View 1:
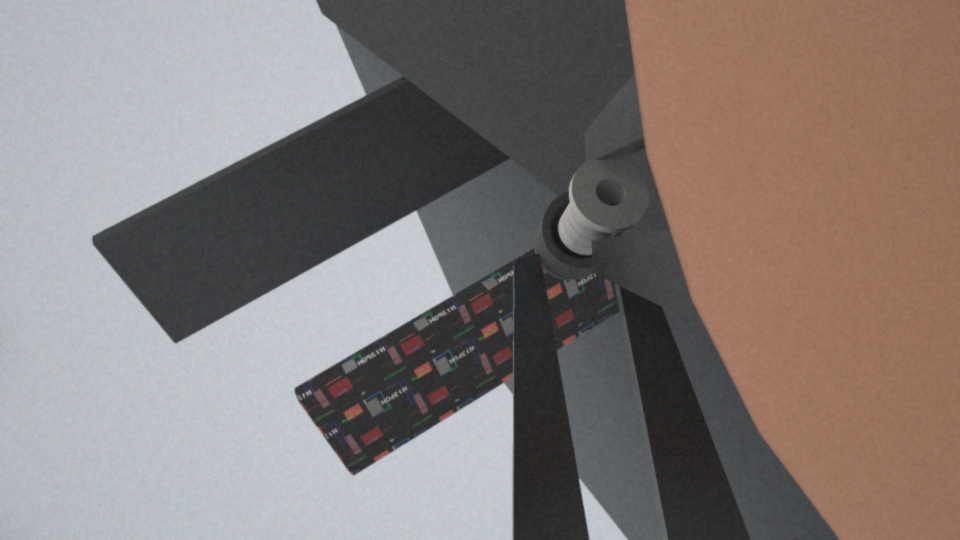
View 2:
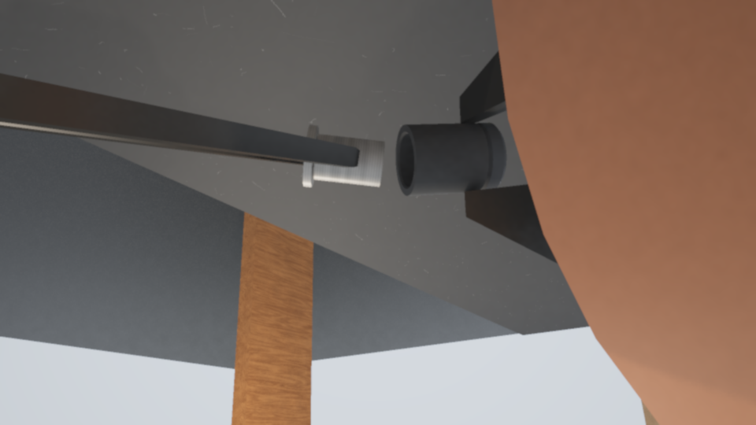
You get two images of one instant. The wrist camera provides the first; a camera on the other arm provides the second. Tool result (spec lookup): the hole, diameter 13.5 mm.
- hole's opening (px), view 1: [582, 228]
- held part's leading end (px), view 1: [584, 230]
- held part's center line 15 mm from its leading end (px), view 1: [605, 200]
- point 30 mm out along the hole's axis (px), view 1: [605, 197]
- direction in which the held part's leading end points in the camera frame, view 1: [-0.14, 0.33, 0.93]
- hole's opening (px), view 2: [405, 160]
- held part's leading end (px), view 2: [381, 164]
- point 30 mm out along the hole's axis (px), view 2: [286, 165]
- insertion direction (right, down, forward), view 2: [0.97, -0.06, 0.24]
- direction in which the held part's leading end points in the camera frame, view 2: [0.99, 0.11, 0.05]
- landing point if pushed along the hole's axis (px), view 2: [407, 163]
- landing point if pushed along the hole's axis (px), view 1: [579, 235]

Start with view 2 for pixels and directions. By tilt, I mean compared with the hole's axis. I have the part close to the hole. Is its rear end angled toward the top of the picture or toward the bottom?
Top

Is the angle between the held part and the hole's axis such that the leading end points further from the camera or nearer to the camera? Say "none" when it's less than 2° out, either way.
nearer

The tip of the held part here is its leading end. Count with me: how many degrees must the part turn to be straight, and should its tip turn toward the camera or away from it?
12 degrees, away from the camera.

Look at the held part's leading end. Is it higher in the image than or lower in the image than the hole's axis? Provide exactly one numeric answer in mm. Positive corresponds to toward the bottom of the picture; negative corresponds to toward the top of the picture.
0.7

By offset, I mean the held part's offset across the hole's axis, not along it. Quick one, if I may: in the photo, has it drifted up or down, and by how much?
Down, 0.7 mm

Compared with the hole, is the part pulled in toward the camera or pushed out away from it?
Pulled in

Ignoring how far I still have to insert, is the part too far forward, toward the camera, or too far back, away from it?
It's too far forward.
